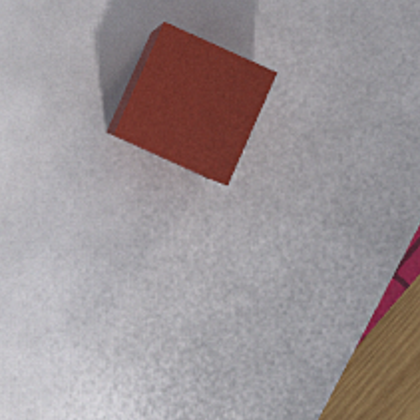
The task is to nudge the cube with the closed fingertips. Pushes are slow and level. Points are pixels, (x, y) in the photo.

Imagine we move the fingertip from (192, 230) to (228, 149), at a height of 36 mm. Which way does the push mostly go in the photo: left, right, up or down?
up

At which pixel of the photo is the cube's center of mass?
(186, 104)

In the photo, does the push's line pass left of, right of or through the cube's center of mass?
Right of it

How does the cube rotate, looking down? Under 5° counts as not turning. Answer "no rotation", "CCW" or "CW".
CCW
